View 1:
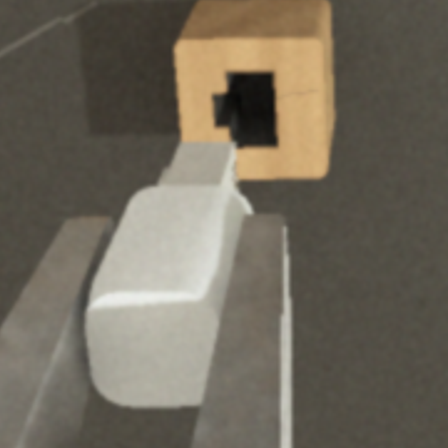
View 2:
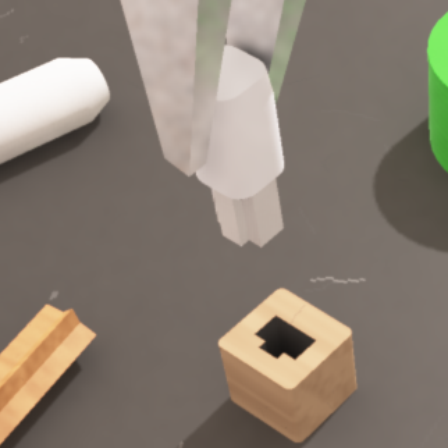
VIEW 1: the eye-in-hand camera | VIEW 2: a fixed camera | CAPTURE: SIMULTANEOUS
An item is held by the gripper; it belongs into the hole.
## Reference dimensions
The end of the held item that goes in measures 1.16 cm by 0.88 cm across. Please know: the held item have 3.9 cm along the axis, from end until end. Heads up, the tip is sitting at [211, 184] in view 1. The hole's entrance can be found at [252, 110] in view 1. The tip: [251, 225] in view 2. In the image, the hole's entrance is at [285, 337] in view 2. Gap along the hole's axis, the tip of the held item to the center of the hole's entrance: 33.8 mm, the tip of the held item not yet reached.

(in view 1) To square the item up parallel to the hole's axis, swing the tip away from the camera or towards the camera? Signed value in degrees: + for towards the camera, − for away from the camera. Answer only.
0

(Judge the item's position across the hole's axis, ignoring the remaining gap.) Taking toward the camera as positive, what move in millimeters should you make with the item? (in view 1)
-3 mm

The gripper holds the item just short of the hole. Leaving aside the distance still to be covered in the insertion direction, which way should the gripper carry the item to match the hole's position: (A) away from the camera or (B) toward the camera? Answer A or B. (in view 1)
A
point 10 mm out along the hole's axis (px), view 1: [244, 136]
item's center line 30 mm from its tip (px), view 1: [170, 305]
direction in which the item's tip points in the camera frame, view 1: [0.04, -0.39, 0.92]
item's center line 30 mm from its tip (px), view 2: [229, 110]
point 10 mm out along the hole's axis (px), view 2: [280, 307]
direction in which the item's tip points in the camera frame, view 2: [-0.03, 0.60, 0.80]
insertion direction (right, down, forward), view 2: [-0.03, 0.61, 0.80]
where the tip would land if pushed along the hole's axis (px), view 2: [270, 333]
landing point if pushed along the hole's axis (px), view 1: [242, 88]
